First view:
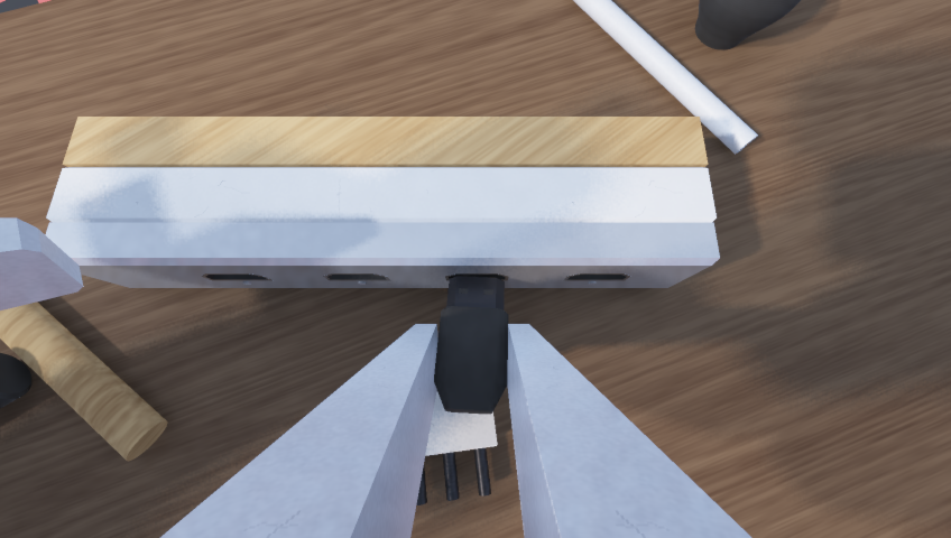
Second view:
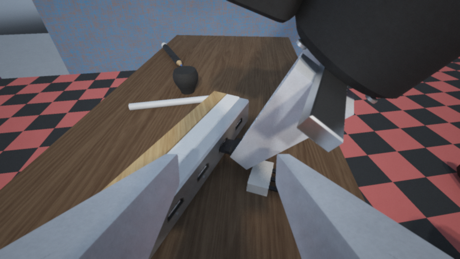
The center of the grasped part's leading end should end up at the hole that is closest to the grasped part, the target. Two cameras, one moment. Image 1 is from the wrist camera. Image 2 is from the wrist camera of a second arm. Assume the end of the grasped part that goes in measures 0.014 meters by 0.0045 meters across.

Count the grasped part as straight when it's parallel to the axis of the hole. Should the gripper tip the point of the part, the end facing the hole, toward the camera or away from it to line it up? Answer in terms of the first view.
Toward the camera
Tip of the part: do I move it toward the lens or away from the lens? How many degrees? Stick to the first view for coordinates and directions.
Toward the lens, 12.4°
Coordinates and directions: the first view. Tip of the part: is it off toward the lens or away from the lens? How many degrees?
Away from the lens, 12.4°
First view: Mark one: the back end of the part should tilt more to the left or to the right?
right
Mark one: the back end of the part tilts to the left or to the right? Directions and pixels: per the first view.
left
